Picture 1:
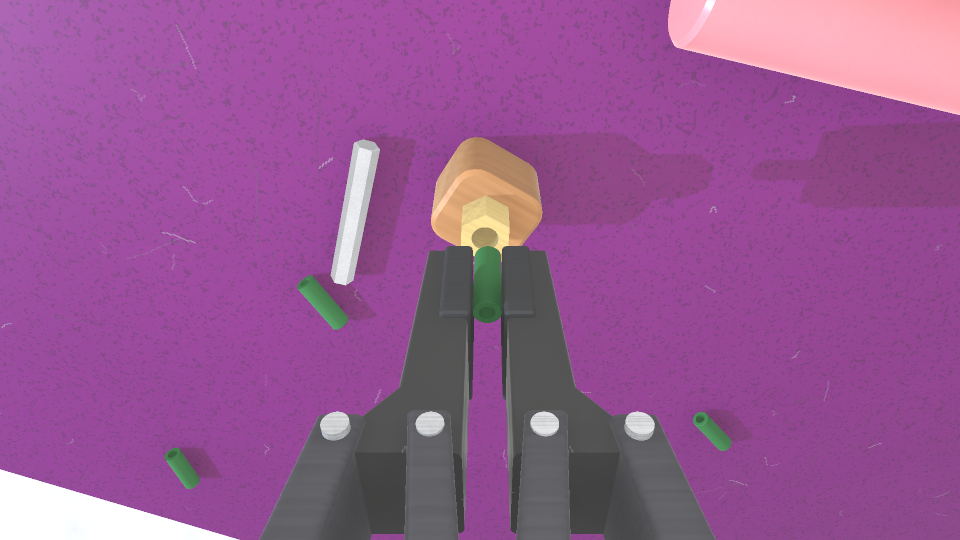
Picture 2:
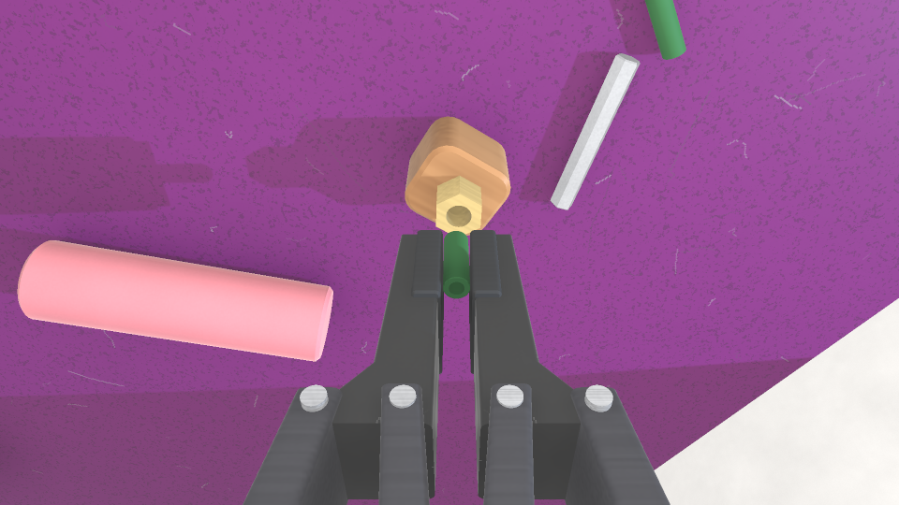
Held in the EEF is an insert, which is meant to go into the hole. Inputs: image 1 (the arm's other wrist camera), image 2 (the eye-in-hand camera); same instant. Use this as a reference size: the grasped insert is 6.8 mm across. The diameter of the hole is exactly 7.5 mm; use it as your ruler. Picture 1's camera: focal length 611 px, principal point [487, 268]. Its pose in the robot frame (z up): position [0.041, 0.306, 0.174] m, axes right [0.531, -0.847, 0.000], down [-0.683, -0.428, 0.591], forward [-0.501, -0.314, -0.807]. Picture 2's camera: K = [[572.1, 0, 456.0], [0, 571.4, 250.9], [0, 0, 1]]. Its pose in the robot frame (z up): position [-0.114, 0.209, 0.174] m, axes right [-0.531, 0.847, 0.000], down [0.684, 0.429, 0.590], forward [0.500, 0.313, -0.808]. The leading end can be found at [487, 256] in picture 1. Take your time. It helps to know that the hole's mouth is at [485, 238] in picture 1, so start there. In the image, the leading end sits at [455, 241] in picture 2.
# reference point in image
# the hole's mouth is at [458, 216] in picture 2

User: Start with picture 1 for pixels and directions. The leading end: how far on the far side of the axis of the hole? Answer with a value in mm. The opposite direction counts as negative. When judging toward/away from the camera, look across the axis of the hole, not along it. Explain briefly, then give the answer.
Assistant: Picture 1: leading end at [487, 256], hole at [485, 238]
Picture 2: leading end at [455, 241], hole at [458, 216]
Let g be the gap along the axis, d the offset away from picture 1's camera, and s the offset to the right in picture 1
s ≈ 0.8 mm
In picture 1 it looks 4.7 mm out along the axis: 0.55 g + 0.83 d = 4.7
In picture 2 it looks 6.9 mm out along the axis: 0.54 g - 0.84 d - 0.01 s = 6.9
Solving: g = 10.6 mm, d = -1.4 mm
Answer: -1.4

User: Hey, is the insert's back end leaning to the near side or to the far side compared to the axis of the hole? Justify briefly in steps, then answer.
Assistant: If it were straight, the insert would be seen about 35° from end-on
It's seen about 37° from end-on
Its back end leans 37 - 35 = 2° to the far side, so its leading end points to the near side
Answer: far side

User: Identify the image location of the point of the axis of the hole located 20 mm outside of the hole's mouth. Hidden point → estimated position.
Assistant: [484, 282]

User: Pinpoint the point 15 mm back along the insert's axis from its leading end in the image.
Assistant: [487, 294]

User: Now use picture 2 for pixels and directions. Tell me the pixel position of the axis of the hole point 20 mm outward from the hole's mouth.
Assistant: [458, 257]

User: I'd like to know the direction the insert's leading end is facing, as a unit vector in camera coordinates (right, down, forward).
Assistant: [-0.01, -0.56, 0.83]

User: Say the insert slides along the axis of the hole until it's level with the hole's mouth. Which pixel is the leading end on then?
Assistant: [456, 220]

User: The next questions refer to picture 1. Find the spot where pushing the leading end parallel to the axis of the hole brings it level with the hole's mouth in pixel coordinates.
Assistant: [487, 234]

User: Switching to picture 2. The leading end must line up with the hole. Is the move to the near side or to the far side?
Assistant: near side

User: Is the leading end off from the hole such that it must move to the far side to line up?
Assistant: no
